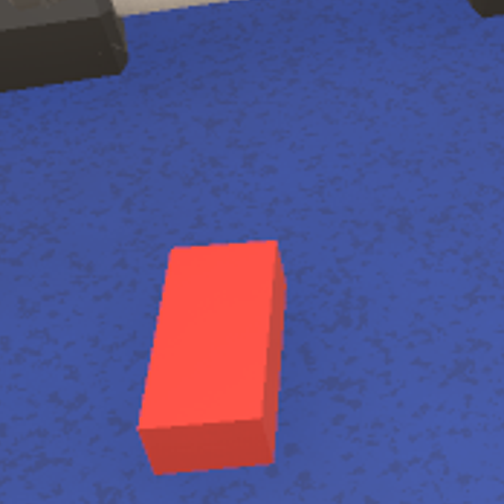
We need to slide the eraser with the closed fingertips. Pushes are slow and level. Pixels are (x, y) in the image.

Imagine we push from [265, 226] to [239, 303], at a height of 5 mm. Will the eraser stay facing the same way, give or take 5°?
Yes
